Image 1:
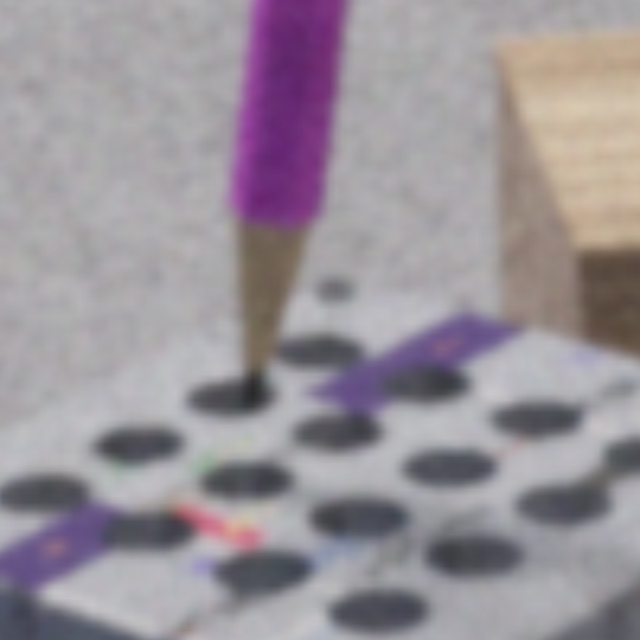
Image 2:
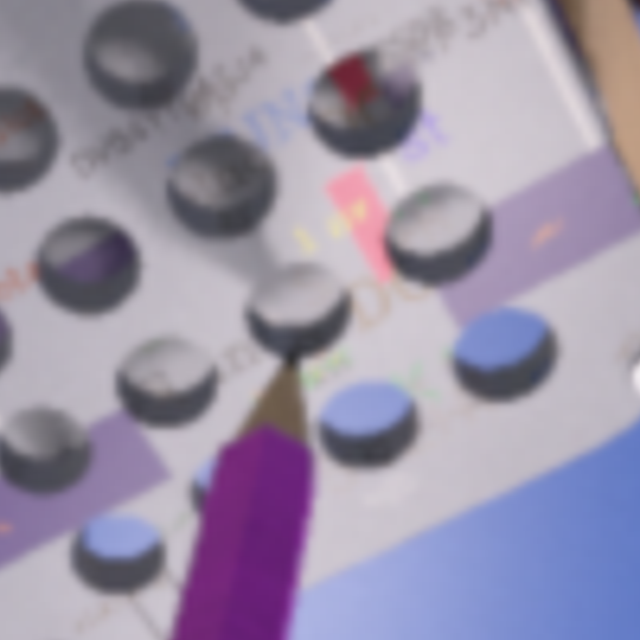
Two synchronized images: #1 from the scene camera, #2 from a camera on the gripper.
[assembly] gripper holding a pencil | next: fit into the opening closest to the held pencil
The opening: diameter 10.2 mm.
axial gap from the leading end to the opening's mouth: 6.7 mm
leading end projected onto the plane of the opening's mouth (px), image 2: (289, 319)
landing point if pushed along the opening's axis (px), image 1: (252, 476)

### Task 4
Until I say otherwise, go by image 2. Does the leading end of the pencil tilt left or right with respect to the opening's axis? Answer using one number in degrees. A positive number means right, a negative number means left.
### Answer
9
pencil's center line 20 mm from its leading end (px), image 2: (268, 463)
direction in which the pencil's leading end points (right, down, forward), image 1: [-0.12, 0.96, 0.25]
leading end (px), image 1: (249, 415)
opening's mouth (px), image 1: (246, 481)
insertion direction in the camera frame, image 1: [0.03, 0.95, 0.30]
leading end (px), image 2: (293, 353)
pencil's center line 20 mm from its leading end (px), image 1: (272, 228)
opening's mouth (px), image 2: (298, 312)
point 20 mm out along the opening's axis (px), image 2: (310, 418)

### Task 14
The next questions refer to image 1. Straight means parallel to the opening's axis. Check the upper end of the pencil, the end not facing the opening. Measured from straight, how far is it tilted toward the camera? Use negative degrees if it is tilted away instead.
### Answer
-2°

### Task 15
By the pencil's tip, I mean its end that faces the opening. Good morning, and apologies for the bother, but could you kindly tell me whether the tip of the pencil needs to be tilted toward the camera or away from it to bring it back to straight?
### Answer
Away
